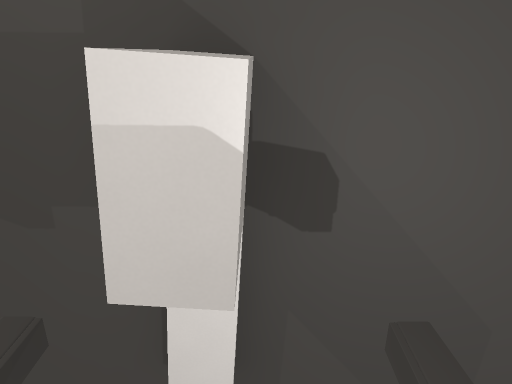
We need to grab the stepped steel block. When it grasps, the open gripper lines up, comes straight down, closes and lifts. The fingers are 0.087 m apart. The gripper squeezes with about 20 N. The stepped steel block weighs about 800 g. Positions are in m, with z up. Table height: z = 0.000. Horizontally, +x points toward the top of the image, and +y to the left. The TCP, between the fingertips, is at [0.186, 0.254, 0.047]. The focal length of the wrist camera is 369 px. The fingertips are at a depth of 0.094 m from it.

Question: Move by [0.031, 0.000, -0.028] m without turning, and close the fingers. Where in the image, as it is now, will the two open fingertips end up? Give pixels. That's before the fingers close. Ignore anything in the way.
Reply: [75, 180] and [369, 184]

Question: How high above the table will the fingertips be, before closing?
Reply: 0.020 m

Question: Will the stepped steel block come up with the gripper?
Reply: Yes

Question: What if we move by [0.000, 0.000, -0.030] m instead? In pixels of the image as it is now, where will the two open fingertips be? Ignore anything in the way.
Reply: [95, 267] and [357, 270]
